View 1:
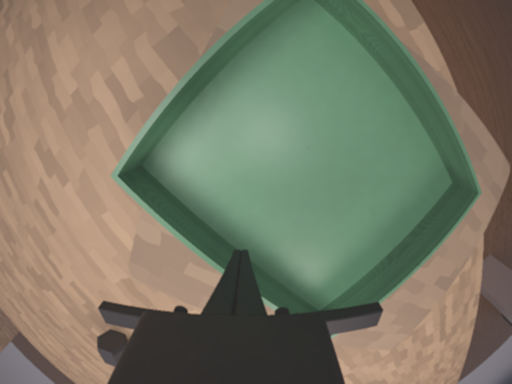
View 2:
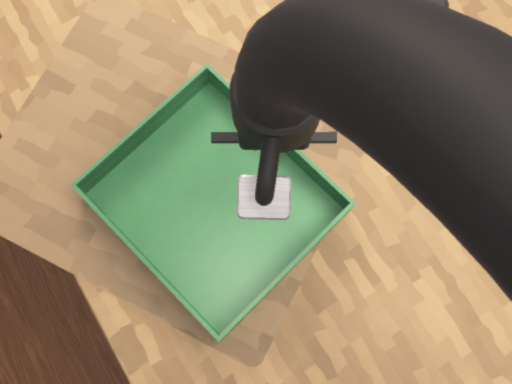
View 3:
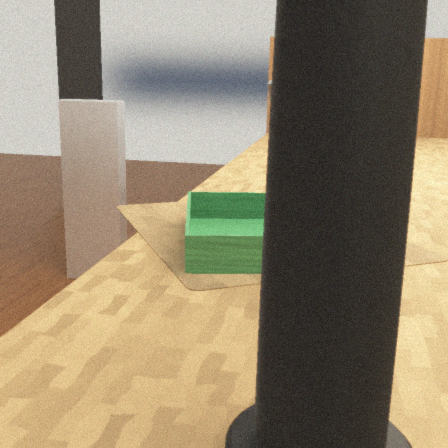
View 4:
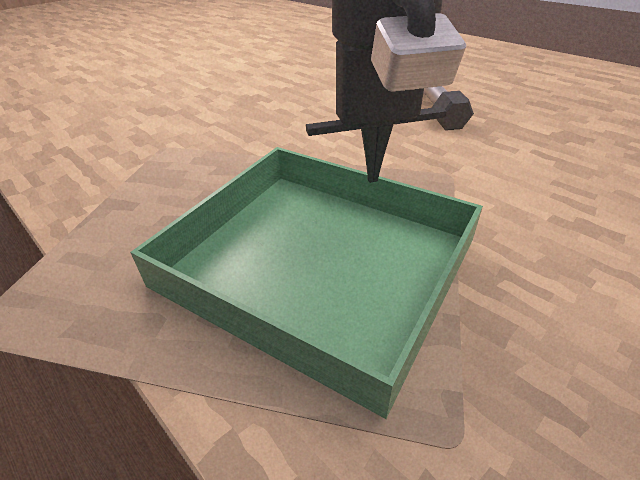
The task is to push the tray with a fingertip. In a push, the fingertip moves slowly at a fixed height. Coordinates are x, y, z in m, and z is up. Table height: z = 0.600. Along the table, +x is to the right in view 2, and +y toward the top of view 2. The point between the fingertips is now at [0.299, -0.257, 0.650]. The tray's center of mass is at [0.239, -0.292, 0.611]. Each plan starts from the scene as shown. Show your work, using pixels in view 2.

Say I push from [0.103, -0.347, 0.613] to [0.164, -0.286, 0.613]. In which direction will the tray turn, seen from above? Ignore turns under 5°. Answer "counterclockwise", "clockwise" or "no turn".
Center of mass: [214, 200]
Path: [79, 252] to [142, 194]
Looking along the push, its line passes 0.057 m left of the center of mass.
Pushing on the left turns it clockwise.
Answer: clockwise

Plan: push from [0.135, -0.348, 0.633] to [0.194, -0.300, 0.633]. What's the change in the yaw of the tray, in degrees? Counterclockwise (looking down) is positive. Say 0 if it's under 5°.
Center of mass: [214, 200]
Path: [105, 250] to [167, 202]
Looking along the push, its line passes 0.023 m left of the center of mass.
Pushing on the left turns it clockwise.
Answer: -7

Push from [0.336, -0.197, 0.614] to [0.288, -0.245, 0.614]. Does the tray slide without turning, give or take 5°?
Center of mass: [214, 200]
Path: [306, 113] to [261, 156]
Looking along the push, its line passes 0.001 m left of the center of mass.
That leaves almost no lever to turn it.
Answer: Yes.

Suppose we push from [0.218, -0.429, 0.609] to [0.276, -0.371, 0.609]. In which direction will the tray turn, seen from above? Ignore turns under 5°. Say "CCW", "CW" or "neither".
Center of mass: [214, 200]
Path: [190, 336] to [250, 277]
Looking along the push, its line passes 0.082 m right of the center of mass.
Pushing on the right turns it counterclockwise.
Answer: CCW
